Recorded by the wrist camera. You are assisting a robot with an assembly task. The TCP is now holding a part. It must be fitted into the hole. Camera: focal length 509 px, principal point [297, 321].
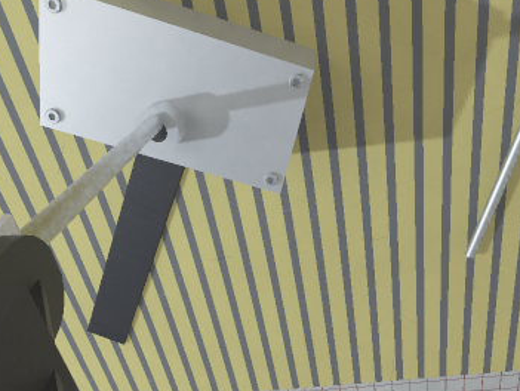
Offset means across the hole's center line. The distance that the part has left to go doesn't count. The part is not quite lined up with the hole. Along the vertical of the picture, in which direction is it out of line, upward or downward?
Upward
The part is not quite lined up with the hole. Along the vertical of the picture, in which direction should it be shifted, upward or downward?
Downward
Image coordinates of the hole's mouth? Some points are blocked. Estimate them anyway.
[156, 131]
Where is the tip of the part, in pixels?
[154, 123]
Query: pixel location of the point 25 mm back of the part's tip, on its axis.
[134, 142]
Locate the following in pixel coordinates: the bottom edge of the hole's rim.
[158, 142]
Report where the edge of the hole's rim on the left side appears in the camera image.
[146, 131]
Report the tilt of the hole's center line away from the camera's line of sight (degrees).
22
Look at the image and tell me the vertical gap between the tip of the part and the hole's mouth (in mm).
1.7
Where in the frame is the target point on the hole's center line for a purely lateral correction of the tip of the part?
[155, 132]
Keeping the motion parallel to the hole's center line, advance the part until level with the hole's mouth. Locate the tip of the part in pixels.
[155, 122]
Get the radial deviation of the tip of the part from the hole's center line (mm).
3.5
